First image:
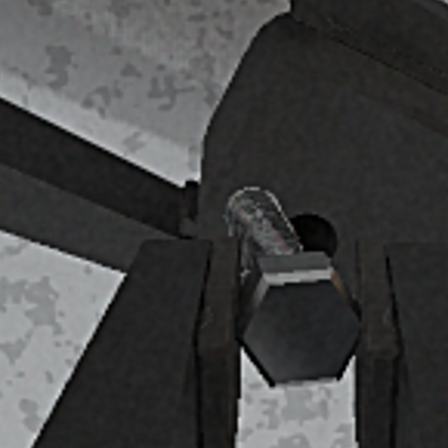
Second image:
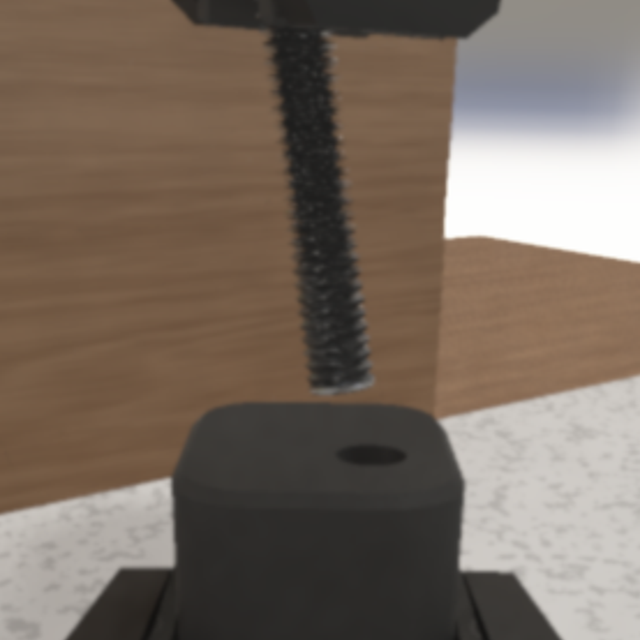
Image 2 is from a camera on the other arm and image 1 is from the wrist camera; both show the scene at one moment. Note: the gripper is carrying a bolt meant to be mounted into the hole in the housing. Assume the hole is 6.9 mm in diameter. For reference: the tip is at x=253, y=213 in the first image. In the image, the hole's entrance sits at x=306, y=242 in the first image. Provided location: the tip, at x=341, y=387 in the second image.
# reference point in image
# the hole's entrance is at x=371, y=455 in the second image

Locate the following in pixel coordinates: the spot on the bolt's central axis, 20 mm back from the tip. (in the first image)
x=274, y=265
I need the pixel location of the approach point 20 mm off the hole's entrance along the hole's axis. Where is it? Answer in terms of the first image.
x=315, y=316
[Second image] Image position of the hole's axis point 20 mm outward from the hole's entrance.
x=378, y=238
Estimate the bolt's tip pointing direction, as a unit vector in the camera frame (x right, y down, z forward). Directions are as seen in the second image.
[0.12, 0.91, 0.40]
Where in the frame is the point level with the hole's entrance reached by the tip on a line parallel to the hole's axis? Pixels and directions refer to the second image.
x=339, y=482
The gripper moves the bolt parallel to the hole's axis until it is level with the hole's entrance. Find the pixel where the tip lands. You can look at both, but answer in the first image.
x=252, y=186
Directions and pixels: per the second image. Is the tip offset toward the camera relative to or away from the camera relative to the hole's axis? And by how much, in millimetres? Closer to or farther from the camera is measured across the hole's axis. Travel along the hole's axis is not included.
Toward, 8.4 mm
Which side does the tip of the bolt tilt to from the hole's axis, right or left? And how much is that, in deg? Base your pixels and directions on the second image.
Right, 8°
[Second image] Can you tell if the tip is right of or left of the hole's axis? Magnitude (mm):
Left, 2.9 mm
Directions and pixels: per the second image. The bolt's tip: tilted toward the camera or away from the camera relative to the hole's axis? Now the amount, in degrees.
Toward, 1°
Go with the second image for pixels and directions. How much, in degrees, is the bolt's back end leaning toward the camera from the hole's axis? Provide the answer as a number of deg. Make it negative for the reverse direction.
-1
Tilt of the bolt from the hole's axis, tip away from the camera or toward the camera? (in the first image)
Away
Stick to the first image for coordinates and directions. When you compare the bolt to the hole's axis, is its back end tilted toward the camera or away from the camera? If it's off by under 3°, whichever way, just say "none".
Toward
